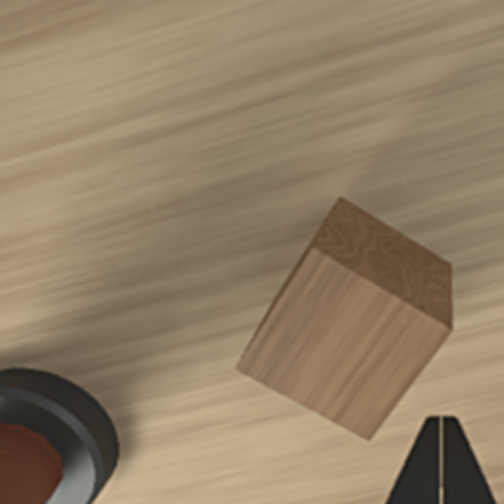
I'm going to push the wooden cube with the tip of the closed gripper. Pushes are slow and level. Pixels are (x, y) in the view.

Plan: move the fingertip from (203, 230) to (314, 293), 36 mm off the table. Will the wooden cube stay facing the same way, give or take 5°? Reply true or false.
true
